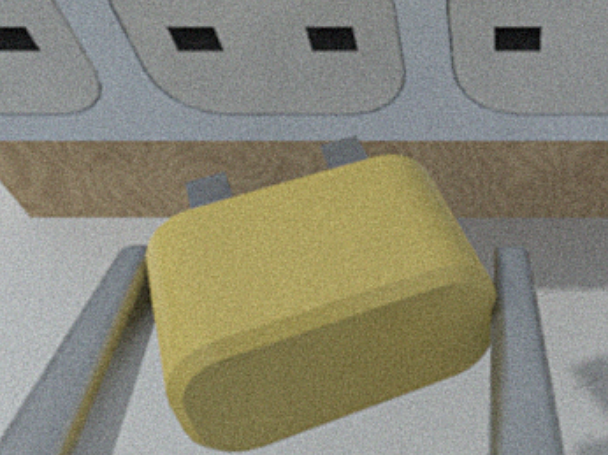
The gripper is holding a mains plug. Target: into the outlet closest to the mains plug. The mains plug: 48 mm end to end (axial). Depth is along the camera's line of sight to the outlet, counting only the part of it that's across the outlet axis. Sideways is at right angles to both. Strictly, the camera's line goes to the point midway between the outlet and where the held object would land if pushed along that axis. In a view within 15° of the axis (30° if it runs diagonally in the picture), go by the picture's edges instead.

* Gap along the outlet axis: 14.1 mm
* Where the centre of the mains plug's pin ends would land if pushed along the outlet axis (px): (289, 104)
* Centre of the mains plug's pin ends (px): (275, 166)
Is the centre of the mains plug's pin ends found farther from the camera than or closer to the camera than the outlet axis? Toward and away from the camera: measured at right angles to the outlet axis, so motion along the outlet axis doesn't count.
Farther
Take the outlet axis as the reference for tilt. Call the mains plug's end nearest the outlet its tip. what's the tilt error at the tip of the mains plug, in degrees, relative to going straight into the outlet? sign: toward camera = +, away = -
-22°
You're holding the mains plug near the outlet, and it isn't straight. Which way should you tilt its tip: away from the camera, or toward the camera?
toward
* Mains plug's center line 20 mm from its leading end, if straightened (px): (253, 266)
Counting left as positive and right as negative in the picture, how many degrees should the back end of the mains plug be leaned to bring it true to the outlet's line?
16°
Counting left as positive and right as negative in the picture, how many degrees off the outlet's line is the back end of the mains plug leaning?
-16°
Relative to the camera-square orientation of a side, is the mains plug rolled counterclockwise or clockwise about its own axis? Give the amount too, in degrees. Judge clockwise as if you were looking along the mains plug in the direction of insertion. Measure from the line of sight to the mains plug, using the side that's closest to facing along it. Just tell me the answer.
2° clockwise
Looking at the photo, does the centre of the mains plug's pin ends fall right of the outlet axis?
Yes
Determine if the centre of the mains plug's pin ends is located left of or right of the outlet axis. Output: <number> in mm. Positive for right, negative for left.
6.4
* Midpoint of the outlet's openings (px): (263, 39)
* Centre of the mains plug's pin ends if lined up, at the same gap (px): (247, 102)
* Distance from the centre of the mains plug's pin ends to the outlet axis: 15.0 mm
